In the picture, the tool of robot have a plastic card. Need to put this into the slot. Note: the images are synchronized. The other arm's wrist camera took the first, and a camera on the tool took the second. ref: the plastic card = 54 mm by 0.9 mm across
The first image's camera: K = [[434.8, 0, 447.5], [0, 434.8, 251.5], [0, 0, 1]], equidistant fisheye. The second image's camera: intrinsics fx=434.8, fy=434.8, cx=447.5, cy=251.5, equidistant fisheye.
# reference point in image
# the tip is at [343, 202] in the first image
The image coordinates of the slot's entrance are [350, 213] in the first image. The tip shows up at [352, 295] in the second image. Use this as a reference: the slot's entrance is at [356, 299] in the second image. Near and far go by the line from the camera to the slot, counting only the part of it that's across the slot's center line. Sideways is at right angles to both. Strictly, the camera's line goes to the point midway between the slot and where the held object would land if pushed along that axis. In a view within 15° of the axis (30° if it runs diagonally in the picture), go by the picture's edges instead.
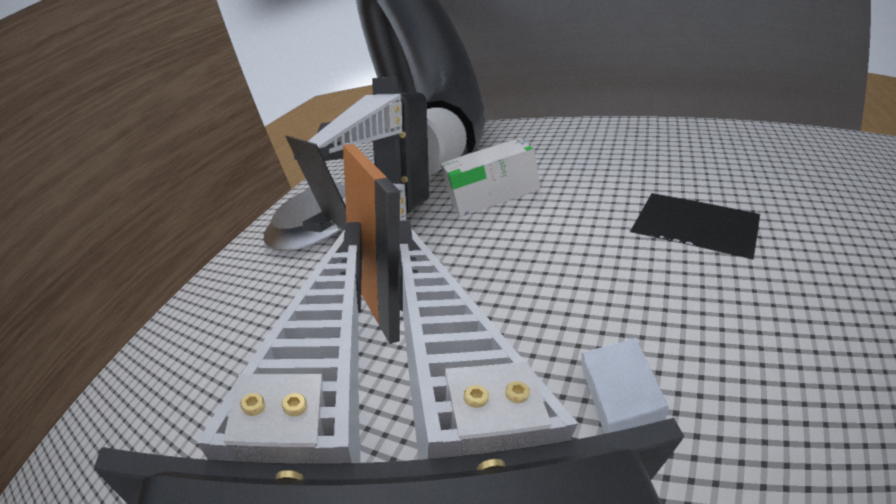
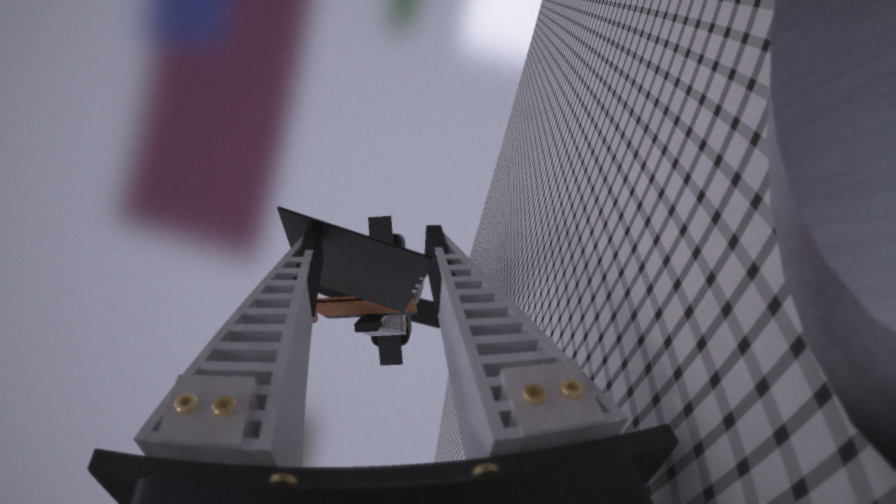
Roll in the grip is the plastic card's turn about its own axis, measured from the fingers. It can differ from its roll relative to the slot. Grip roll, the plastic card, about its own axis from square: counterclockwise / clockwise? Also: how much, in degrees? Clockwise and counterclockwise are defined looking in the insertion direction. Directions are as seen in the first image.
Clockwise, 19°
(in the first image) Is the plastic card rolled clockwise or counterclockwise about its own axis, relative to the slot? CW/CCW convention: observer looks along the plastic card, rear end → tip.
Clockwise
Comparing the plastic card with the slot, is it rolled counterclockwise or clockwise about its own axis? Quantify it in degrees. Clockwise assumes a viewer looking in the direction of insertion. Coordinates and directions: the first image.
Clockwise, 19°
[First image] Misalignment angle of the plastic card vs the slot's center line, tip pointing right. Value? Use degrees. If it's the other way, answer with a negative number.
7
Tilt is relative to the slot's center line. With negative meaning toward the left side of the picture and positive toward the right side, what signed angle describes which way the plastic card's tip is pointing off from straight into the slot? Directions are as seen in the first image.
+7°
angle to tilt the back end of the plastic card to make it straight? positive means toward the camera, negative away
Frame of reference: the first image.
+11°
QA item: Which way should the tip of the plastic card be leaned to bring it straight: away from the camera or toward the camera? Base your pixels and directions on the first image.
The tip should be leaned 11° away from the camera.
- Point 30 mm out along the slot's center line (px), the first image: [332, 185]
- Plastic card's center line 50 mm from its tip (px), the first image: [317, 184]
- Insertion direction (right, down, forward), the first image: [0.47, 0.50, -0.73]
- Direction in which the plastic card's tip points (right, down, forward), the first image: [0.49, 0.29, -0.82]
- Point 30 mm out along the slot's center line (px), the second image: [343, 287]
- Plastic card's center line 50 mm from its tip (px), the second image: [353, 266]
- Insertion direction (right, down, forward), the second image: [0.00, 0.29, 0.96]
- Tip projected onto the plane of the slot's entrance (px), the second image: [357, 299]
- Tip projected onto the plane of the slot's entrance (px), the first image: [350, 214]
